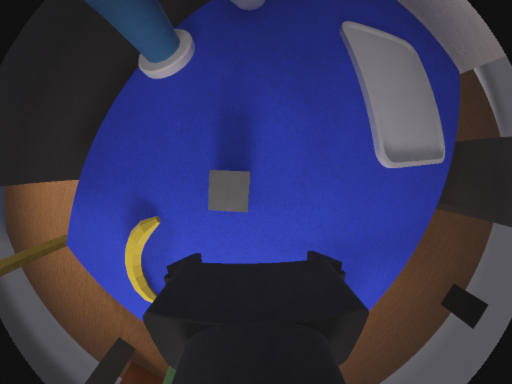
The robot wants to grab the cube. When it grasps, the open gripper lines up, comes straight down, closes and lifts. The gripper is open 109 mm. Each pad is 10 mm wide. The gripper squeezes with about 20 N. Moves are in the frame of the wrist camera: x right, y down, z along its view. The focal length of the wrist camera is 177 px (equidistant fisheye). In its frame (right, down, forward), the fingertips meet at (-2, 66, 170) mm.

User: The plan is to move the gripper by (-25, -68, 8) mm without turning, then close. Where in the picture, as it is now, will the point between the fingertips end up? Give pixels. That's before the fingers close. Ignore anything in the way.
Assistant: (229, 190)

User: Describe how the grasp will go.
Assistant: It's held firmly, and lifts cleanly.
